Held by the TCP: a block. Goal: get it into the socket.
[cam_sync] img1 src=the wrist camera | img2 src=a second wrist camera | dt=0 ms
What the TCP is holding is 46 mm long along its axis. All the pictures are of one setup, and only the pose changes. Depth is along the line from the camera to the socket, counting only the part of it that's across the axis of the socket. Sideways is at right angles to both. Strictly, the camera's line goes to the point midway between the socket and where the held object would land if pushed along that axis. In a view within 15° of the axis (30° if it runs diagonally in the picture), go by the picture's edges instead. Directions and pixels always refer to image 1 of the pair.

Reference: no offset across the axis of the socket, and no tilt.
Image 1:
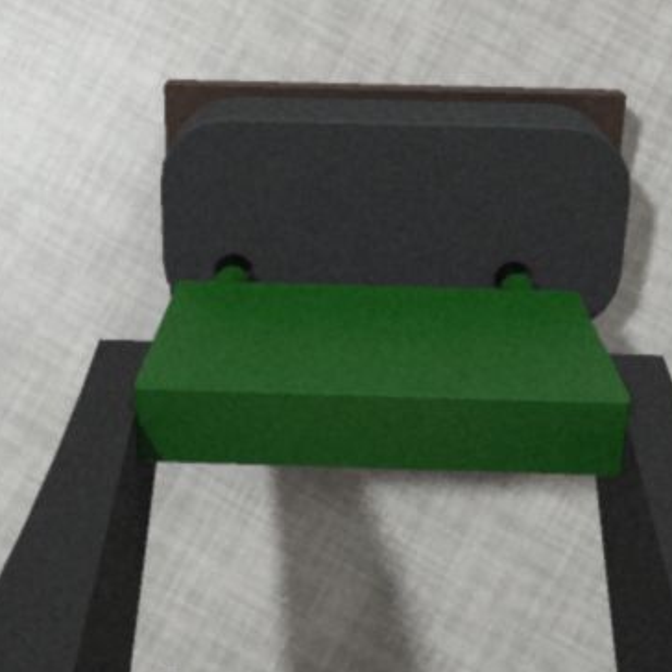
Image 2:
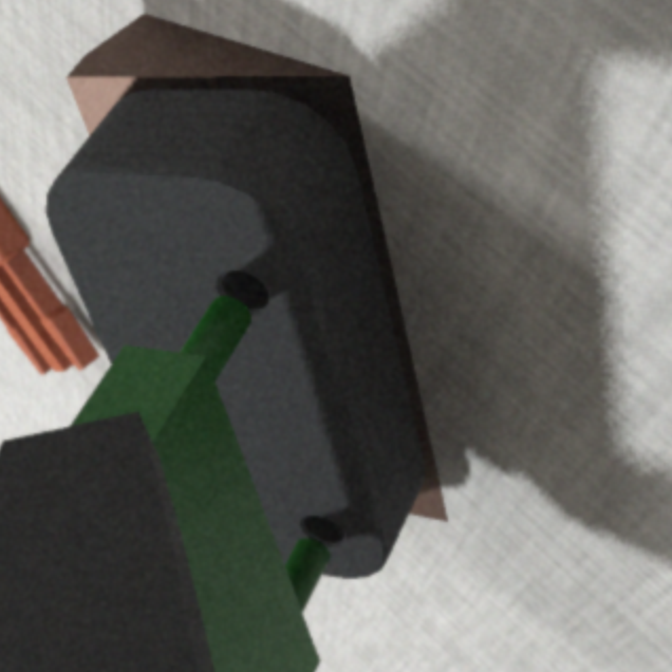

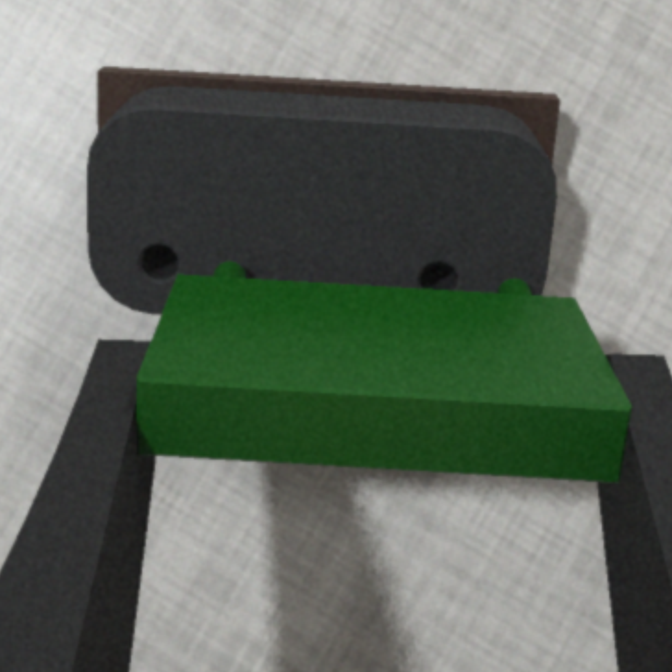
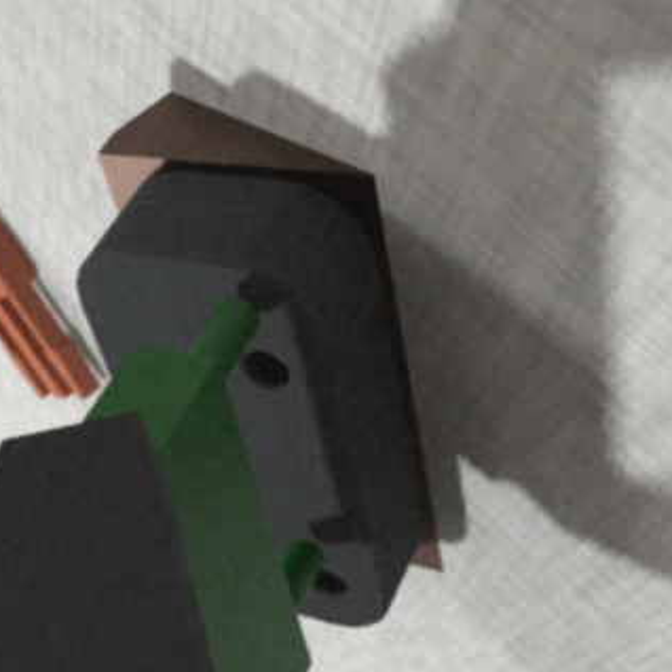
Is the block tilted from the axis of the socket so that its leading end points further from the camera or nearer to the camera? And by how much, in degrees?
0 degrees
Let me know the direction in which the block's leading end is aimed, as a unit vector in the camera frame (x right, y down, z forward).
[0.02, -0.31, 0.95]

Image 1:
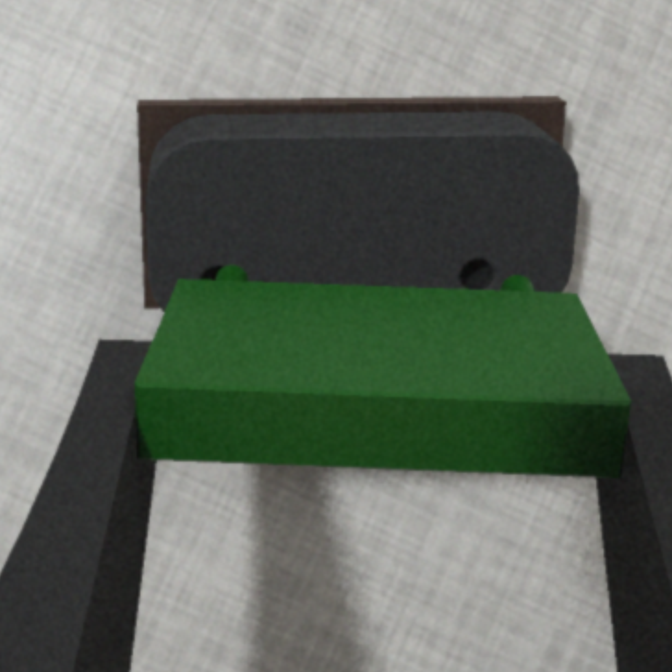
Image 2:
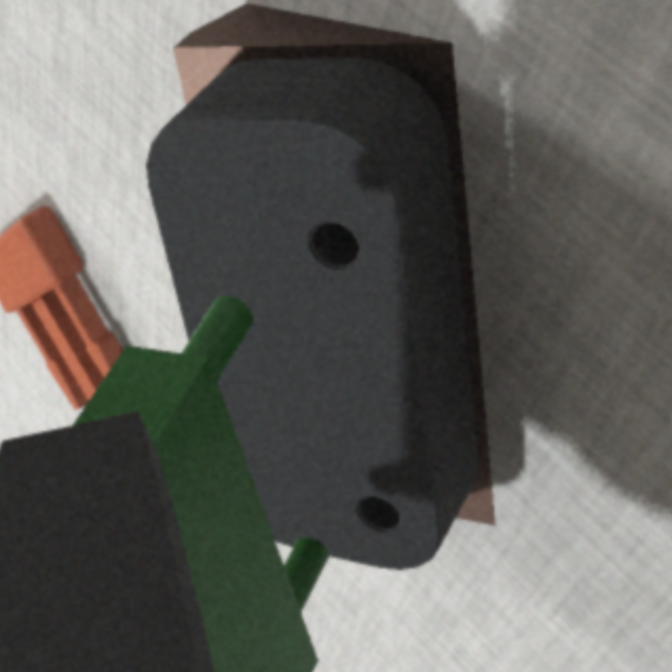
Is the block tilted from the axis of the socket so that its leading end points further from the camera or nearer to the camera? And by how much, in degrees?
Further, 3 degrees
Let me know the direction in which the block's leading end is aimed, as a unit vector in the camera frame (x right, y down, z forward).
[0.03, -0.31, 0.95]

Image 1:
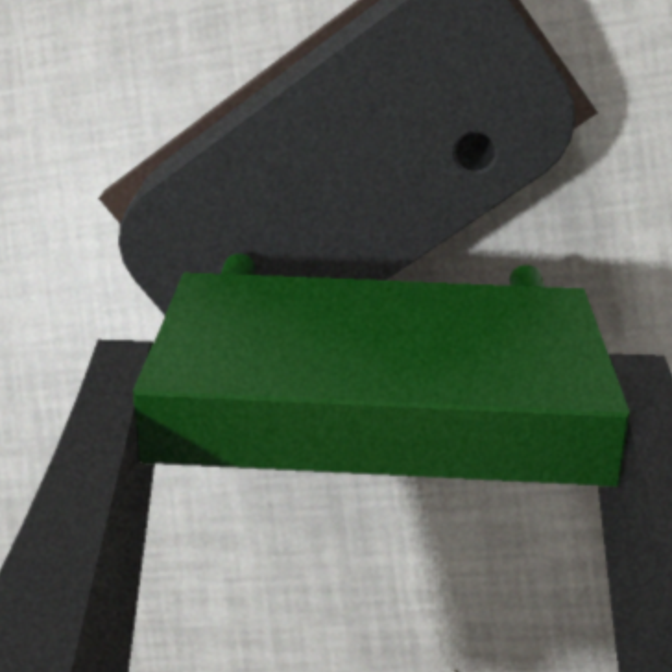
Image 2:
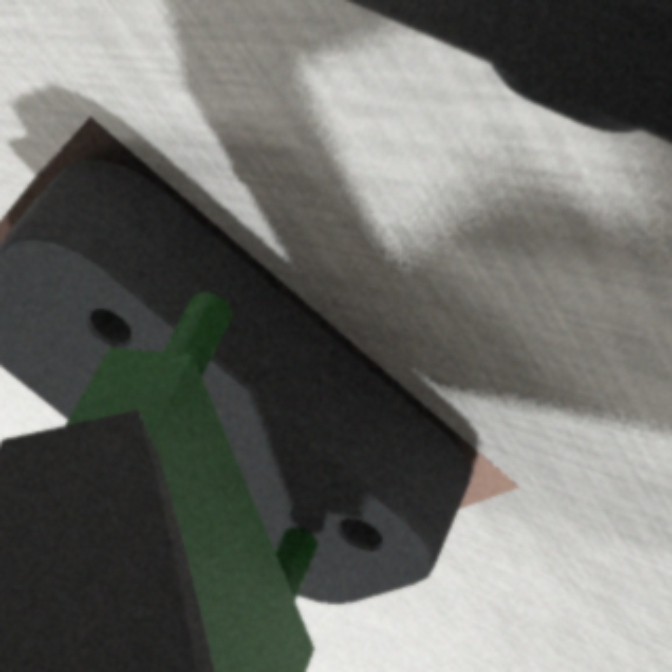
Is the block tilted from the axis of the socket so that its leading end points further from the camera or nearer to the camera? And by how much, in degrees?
Nearer, 3 degrees
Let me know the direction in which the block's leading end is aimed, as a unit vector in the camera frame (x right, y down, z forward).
[0.06, -0.37, 0.93]

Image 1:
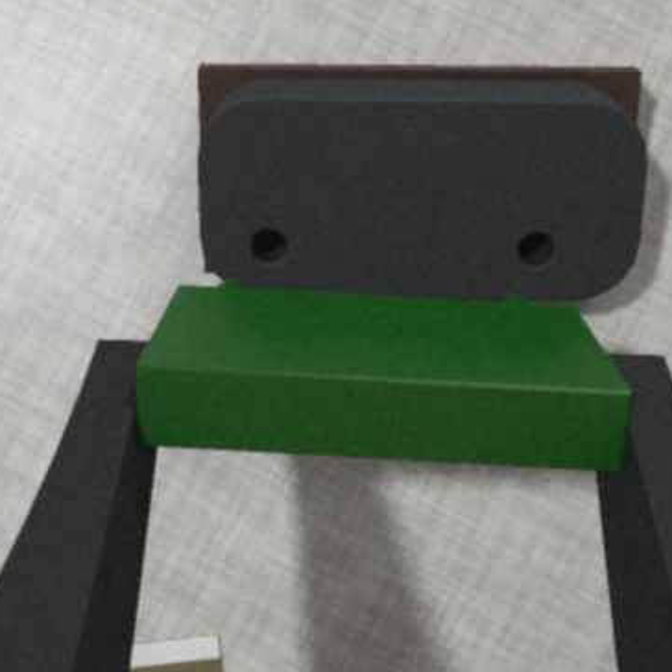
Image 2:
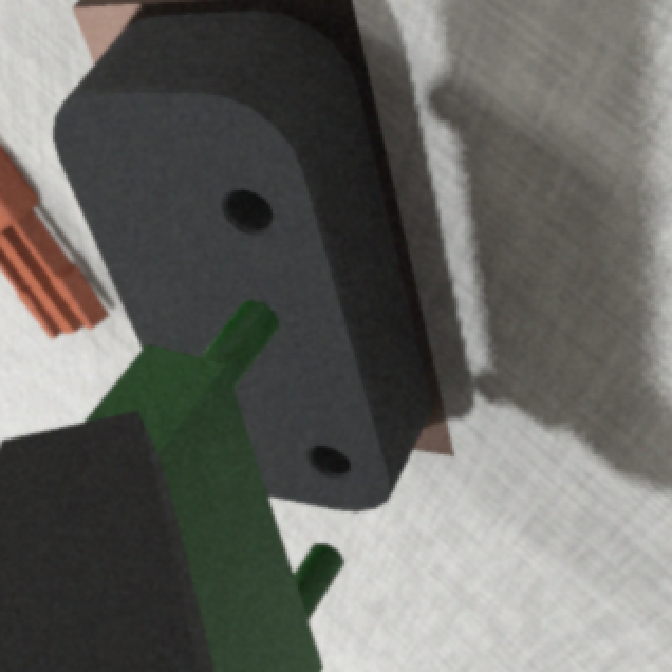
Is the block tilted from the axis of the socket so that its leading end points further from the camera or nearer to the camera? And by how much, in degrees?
Further, 6 degrees
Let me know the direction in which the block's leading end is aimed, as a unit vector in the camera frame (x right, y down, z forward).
[0.02, -0.21, 0.98]
